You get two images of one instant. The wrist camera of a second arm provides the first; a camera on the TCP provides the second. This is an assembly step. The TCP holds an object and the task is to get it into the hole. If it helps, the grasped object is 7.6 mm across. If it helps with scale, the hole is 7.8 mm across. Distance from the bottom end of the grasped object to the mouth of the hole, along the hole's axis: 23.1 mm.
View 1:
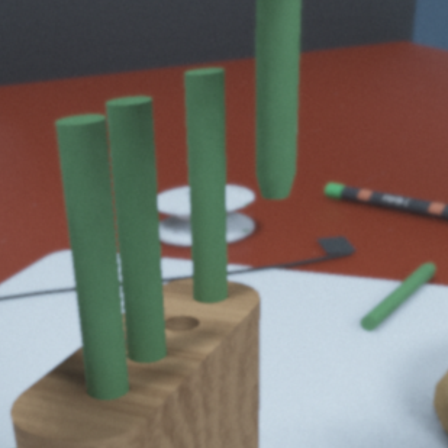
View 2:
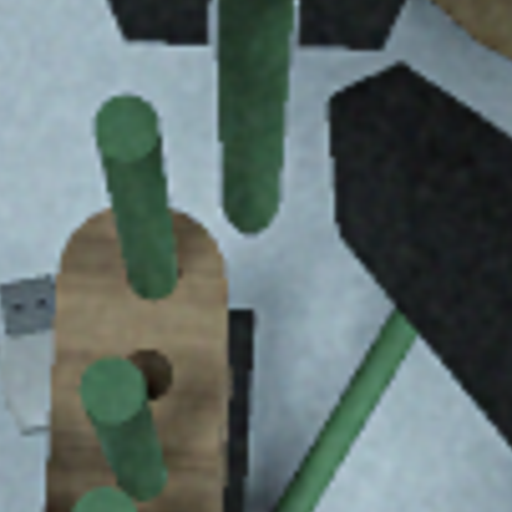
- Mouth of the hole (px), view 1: [180, 323]
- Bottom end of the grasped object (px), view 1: [275, 195]
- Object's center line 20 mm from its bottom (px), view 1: [276, 88]
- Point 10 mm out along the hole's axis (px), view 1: [178, 277]
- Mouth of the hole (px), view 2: [147, 374]
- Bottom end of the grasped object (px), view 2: [250, 216]
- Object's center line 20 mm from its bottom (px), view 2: [251, 146]
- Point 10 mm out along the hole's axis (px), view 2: [142, 354]
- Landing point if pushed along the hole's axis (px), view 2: [248, 278]
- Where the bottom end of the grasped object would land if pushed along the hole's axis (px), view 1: [273, 304]

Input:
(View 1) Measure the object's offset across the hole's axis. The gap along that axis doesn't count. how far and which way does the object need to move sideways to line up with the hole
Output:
19.1 mm left

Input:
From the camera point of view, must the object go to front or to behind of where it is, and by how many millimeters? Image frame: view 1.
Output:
To front, 8.3 mm

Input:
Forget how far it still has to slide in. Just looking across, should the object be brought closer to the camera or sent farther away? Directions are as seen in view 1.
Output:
closer
